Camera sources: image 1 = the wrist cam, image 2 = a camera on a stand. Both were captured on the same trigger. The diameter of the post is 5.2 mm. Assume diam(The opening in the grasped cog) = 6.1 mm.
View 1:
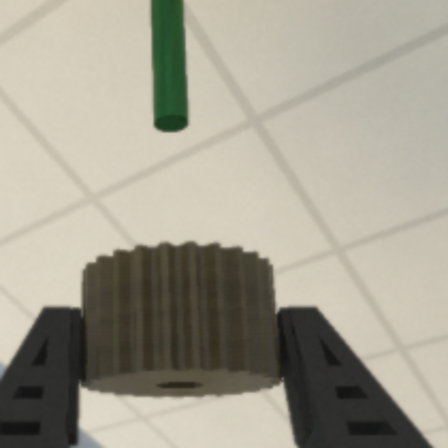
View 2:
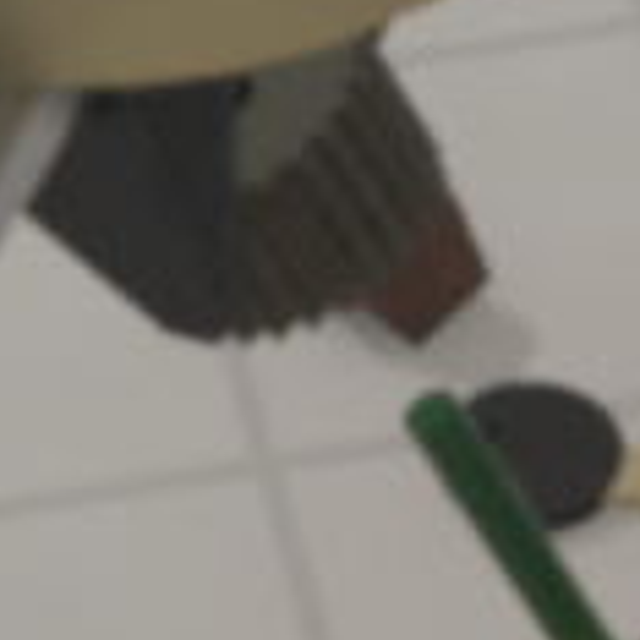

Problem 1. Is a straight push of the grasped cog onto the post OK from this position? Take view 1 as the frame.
Yes. It's lined up and straight, so push it straight on.
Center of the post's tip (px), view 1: (171, 123)
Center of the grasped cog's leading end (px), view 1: (176, 273)
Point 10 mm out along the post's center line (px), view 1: (173, 187)
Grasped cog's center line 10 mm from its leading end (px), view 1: (178, 347)
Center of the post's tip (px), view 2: (429, 411)
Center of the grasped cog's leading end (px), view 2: (305, 229)
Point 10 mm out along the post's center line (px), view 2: (377, 332)
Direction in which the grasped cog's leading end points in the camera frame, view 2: [0.49, 0.62, 0.61]
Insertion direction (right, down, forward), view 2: [0.49, 0.62, 0.61]
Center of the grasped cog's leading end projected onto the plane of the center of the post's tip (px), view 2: (426, 411)
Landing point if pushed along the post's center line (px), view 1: (170, 125)
